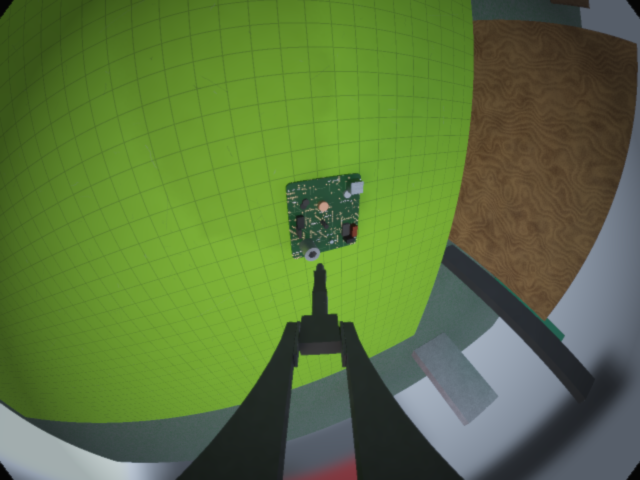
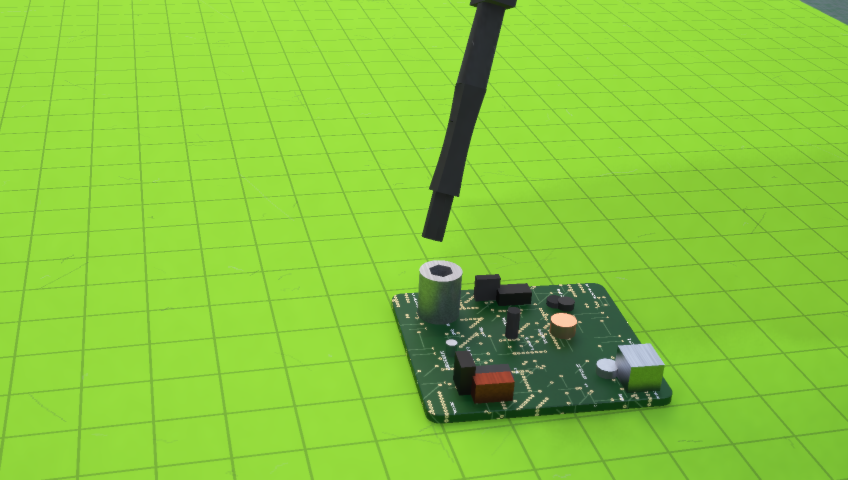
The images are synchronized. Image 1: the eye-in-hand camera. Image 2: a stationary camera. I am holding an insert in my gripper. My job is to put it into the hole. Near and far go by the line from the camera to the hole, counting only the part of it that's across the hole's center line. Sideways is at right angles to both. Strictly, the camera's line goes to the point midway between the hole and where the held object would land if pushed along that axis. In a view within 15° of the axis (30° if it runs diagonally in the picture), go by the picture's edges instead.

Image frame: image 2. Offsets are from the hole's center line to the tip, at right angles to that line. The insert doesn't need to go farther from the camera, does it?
Yes, it does.
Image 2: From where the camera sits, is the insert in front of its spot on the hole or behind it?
in front
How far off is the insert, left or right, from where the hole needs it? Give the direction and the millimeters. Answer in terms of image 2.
3.2 mm left
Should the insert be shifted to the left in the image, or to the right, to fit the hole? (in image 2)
It should be shifted to the right.
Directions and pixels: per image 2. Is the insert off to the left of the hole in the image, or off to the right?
It's off to the left.
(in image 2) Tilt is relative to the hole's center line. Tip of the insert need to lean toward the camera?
No
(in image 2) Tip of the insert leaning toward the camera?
Yes
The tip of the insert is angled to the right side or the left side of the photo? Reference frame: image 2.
It is angled to the left side.
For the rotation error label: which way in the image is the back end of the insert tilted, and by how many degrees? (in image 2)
Right, 11°
